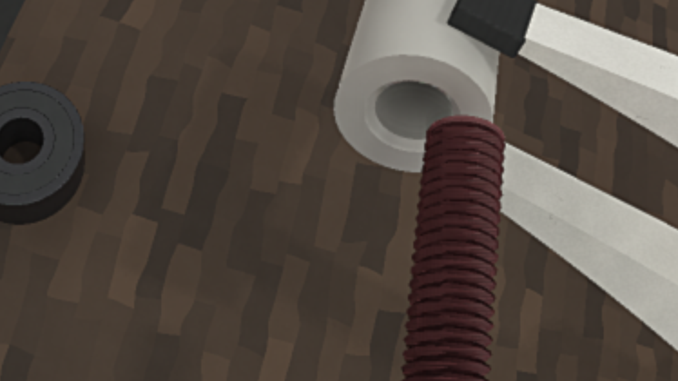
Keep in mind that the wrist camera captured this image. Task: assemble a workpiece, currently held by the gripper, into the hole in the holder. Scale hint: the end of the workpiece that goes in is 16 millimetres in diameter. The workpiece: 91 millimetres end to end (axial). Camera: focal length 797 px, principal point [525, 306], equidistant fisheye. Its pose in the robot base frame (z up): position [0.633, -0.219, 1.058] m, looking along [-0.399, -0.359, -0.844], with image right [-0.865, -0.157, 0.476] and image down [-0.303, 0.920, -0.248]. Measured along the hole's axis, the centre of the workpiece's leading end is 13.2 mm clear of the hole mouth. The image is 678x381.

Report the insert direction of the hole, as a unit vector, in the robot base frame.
[0.00, -0.97, -0.25]
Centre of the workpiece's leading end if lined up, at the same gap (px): [404, 160]
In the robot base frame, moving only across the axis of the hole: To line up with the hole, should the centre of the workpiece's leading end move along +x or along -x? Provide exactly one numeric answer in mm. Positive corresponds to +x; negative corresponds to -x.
7.6
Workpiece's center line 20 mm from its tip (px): [457, 227]
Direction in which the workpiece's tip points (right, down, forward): [0.05, -0.95, 0.32]
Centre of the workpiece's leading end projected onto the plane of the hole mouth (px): [471, 91]
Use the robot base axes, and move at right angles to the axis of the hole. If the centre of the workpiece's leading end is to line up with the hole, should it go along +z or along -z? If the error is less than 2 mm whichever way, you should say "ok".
-z
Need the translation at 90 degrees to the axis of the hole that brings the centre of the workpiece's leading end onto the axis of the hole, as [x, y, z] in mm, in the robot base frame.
[7.6, 3.3, -12.7]
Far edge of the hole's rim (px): [409, 145]
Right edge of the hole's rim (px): [451, 123]
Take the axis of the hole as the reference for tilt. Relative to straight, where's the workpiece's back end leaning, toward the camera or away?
It's leaning away from the camera.
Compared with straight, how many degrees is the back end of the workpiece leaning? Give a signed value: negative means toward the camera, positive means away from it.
+15°
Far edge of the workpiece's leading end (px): [461, 152]
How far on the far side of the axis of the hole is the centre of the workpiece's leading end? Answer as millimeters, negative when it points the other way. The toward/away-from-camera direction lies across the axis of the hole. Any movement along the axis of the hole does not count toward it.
-9.9
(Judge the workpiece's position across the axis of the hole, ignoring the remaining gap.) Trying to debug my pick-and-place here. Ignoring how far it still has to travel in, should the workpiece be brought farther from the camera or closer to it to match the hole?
Farther
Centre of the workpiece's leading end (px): [465, 134]
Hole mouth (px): [412, 117]
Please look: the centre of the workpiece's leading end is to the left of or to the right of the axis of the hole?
Right
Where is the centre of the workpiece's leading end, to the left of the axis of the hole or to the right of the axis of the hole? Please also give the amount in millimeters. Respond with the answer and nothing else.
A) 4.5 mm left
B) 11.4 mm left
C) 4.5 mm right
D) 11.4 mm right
D
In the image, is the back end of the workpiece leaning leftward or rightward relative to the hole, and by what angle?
Rightward, 2°
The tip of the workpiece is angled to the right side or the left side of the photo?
It is angled to the left side.
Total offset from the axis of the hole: 15.1 mm
